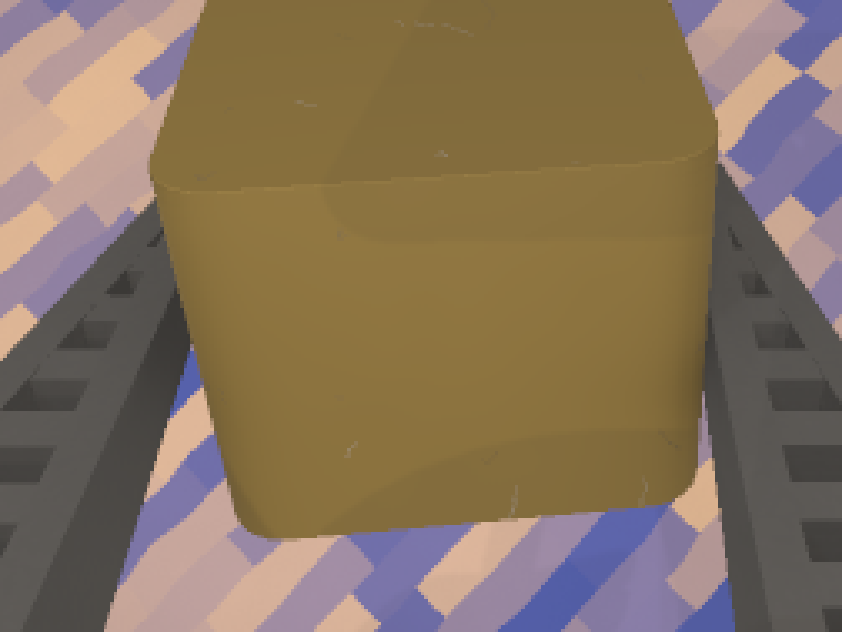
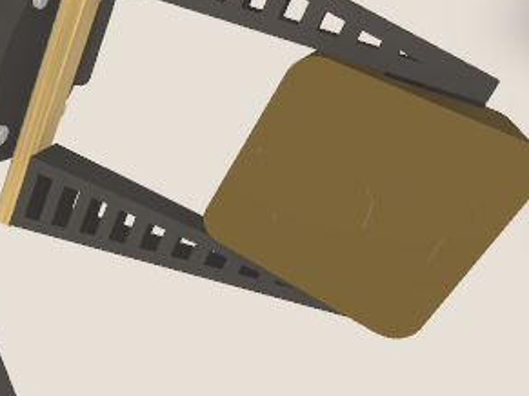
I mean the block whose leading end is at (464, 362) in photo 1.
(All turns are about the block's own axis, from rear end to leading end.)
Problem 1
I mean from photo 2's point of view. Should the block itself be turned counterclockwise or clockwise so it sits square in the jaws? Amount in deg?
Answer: 5° counterclockwise
